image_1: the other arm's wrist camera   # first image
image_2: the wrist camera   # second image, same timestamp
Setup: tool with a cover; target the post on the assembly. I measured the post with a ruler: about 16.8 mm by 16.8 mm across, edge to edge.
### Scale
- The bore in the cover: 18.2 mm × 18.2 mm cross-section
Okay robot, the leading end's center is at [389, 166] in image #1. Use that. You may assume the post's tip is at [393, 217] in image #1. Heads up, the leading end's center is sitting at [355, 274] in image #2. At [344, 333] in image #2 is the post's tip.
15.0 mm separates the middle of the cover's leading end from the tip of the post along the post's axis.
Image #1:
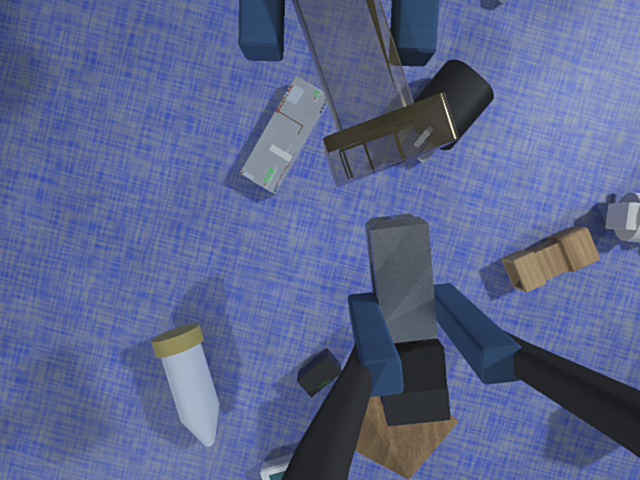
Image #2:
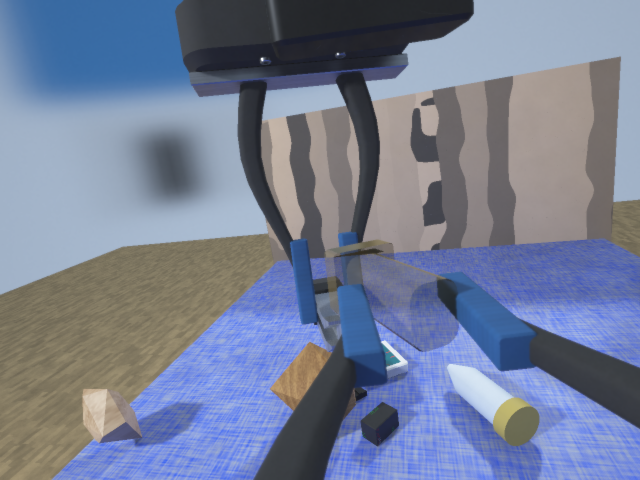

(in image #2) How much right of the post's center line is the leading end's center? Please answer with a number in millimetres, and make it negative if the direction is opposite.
1.3

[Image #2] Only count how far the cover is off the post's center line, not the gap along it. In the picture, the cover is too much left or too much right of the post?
Too much right

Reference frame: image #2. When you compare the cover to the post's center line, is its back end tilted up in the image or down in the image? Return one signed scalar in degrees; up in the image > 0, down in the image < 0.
-1

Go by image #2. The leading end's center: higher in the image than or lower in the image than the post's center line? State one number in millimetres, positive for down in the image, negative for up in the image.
-30.4

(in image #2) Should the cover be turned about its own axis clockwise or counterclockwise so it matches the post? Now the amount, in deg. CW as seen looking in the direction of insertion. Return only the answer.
0°
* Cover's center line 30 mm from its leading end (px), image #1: [344, 36]
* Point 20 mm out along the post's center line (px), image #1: [387, 152]
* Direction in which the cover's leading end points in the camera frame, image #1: [0.34, 0.94, 0.09]
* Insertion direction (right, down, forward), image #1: [0.13, 0.98, 0.15]
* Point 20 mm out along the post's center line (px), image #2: [354, 352]
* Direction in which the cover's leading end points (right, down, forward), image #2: [-0.36, -0.14, 0.92]
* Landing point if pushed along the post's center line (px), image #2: [347, 266]
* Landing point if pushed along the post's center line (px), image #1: [395, 232]
